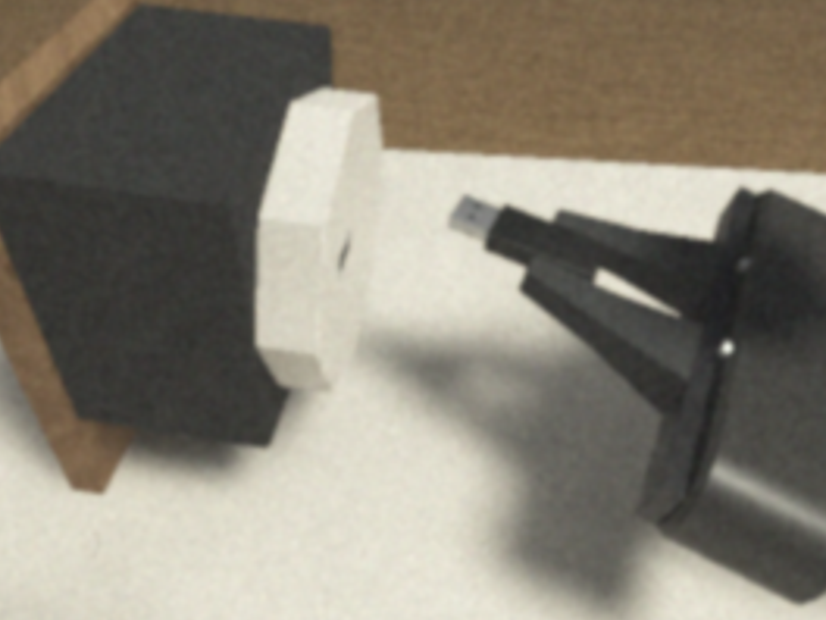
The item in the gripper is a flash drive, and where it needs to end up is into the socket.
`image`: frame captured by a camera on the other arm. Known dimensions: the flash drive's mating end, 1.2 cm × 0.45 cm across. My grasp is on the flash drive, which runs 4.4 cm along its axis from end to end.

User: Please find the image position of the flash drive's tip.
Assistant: [455, 209]
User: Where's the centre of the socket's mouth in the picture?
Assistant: [344, 253]
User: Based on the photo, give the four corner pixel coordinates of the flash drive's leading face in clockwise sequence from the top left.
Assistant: [464, 192], [461, 204], [445, 227], [448, 216]
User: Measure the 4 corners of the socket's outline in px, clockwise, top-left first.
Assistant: [349, 231], [349, 245], [339, 275], [338, 261]
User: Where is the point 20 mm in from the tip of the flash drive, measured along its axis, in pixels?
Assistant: [519, 236]
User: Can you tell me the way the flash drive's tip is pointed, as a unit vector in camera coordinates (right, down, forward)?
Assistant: [-0.91, -0.39, 0.15]
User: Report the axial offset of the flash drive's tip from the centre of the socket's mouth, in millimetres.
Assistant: 26.9
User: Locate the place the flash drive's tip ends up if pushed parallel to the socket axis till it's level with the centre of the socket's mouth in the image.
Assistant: [363, 197]
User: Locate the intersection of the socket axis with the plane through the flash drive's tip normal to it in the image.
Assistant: [443, 267]
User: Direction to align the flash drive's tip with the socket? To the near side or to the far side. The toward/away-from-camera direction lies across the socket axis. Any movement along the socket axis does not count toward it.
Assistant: Near side
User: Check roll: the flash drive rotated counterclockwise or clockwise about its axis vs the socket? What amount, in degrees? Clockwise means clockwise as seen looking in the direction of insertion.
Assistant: Can't tell exactly from this view: probably between 16° clockwise and 19° counterclockwise. I'd look again from closer, or from another side.
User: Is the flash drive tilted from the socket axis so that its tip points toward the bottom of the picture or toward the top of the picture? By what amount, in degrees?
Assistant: 15° up
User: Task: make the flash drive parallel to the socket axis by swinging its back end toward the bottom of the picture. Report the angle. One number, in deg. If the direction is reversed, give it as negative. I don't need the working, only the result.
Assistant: -15
